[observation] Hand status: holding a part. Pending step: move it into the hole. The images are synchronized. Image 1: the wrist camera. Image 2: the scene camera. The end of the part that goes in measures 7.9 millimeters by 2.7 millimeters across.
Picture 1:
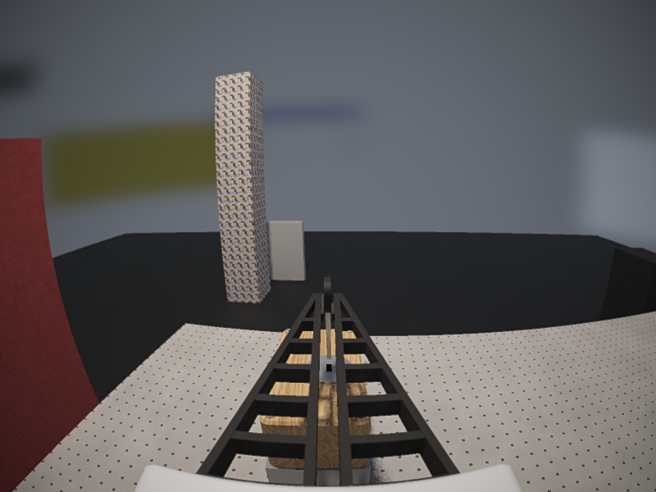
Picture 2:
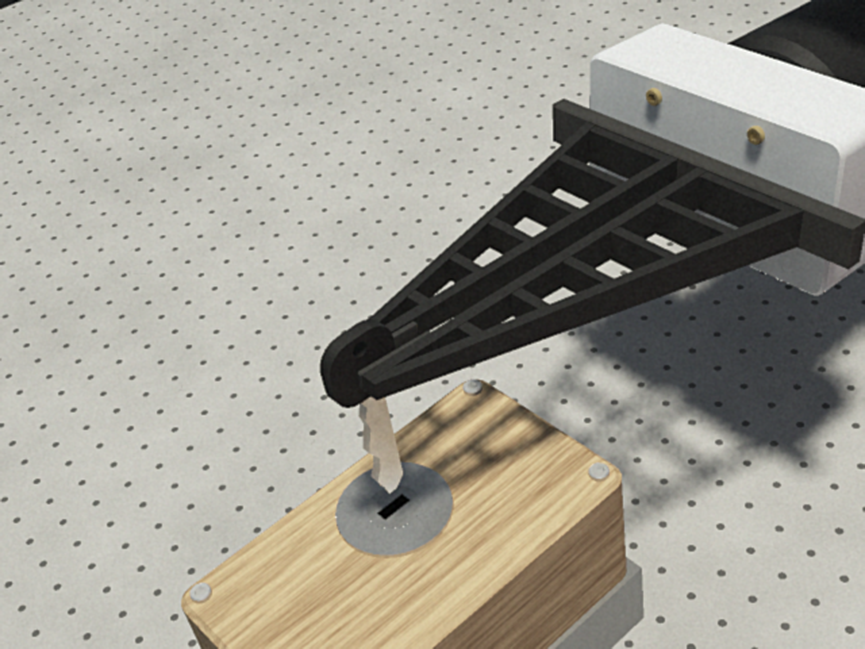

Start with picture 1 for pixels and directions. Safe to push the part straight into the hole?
Yes. It's lined up and straight, so guide it straight in.
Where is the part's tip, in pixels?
[329, 359]
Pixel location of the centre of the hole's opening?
[329, 367]
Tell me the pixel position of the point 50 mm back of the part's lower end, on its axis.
[327, 283]
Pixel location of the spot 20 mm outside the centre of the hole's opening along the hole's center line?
[328, 340]
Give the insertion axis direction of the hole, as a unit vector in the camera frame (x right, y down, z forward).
[0.02, 0.97, 0.23]
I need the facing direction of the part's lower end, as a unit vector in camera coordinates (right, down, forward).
[0.02, 0.97, 0.23]
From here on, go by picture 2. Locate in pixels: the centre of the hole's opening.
[393, 506]
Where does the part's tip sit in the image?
[389, 487]
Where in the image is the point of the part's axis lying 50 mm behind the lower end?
[353, 341]
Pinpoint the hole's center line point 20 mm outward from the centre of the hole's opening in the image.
[380, 453]
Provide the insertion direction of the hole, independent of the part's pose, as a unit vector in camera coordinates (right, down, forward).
[0.14, 0.74, 0.66]
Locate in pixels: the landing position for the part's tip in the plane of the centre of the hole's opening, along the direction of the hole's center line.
[394, 506]
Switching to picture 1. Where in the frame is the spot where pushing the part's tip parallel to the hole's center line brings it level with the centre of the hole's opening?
[329, 368]
